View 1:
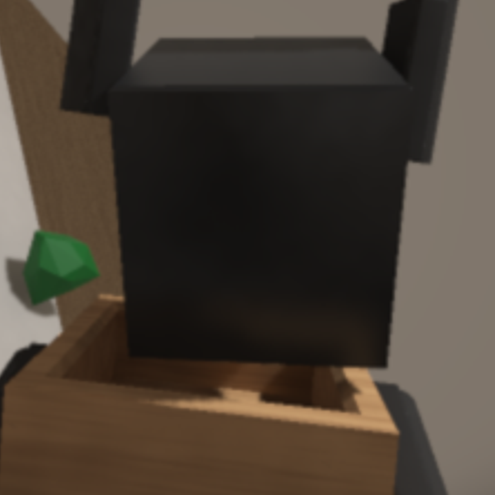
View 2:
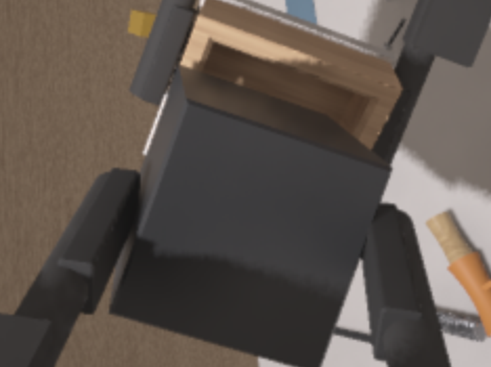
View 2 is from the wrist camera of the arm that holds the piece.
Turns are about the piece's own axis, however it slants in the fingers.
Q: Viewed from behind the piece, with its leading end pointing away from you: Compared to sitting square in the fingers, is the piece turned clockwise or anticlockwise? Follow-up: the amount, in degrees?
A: clockwise, 15 degrees
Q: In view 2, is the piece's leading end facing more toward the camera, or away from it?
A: away
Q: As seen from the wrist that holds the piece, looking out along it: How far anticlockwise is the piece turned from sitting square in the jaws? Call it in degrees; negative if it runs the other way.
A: -15
